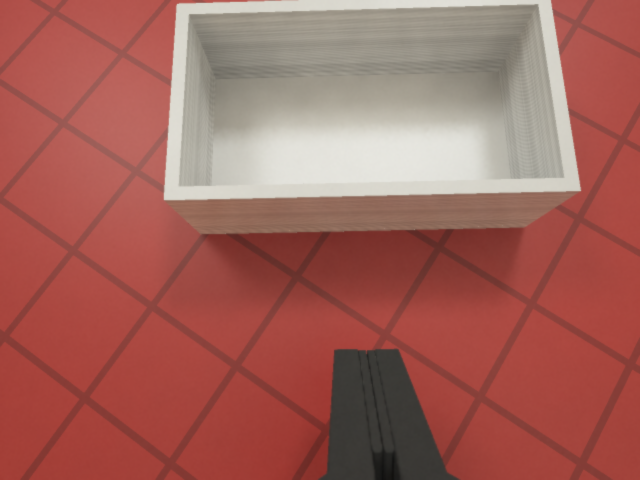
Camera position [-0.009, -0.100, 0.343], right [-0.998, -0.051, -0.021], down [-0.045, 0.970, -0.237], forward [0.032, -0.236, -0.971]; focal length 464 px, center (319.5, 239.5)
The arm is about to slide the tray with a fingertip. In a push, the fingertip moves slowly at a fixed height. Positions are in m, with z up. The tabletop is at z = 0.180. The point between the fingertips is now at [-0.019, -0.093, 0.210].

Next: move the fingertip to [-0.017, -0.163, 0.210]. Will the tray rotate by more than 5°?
No.

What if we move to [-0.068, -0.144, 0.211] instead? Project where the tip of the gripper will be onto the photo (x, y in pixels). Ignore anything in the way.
[536, 209]

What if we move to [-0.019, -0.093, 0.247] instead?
[380, 390]

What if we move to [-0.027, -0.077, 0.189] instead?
[384, 433]

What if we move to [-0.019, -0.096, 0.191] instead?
[362, 366]

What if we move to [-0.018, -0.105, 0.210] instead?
[361, 336]

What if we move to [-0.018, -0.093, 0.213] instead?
[362, 380]
